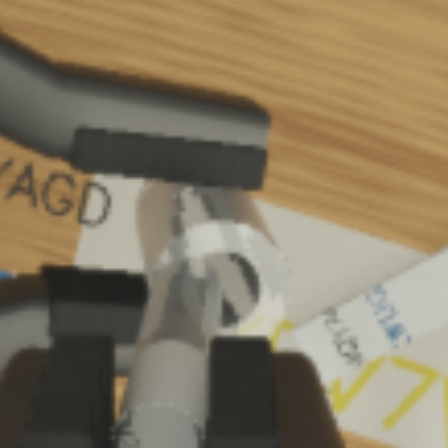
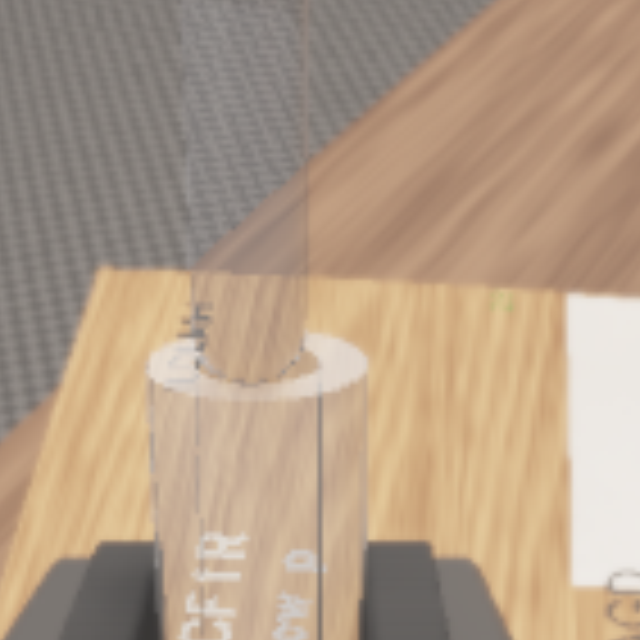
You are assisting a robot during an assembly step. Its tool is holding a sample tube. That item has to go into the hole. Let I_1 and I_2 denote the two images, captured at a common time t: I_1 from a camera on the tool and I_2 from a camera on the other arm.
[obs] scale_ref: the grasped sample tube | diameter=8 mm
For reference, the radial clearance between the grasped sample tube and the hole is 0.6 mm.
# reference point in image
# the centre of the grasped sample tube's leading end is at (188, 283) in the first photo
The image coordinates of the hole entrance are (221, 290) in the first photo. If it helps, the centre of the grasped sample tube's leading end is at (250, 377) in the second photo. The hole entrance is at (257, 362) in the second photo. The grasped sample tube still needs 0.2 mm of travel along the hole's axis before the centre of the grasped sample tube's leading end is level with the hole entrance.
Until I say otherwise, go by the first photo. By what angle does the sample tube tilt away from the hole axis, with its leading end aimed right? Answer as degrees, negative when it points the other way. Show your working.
Leading end at (188, 283)
30 mm back along its center line: (172, 372)
If it were straight, that would be at (216, 376)
The difference has a component of 40.0 px left
At about 10.43 px/mm, that's 40.0 / 10.43 = 3.8 mm
Its tail end leans asin(3.8 / 30) = 7° that way, so its leading end points right
=> 7
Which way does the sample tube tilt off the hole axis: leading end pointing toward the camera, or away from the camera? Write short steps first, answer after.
Leading end at (188, 283)
30 mm back along its center line: (172, 372)
If it were straight, that would be at (216, 376)
The difference has a component of 16.8 px toward the camera
At about 9.8 px/mm, that's 16.8 / 9.8 = 1.7 mm
Its tail end leans asin(1.7 / 30) = 3° that way, so its leading end points away from the camera
=> away
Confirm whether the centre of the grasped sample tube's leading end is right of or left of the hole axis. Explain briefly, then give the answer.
Leading end at (188, 283), hole at (221, 290)
Gap along the axis ≈ 0.2 mm
Pushed straight in, it lands at (188, 283)
Its miss has a component of 28.6 px left
Scale that way ≈ 8.72 px/mm
Offset = 28.6 / 8.72 = 3.3 mm
=> left
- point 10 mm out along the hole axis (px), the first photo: (230, 317)
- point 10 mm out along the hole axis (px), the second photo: (255, 230)
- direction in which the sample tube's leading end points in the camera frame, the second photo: [-0.01, 0.81, 0.59]
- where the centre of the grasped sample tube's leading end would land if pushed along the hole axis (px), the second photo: (250, 380)
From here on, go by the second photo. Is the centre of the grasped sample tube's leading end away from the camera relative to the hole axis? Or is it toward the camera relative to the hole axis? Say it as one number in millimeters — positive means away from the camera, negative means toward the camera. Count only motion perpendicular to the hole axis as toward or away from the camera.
-3.8
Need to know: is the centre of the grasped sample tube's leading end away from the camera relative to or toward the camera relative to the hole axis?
toward
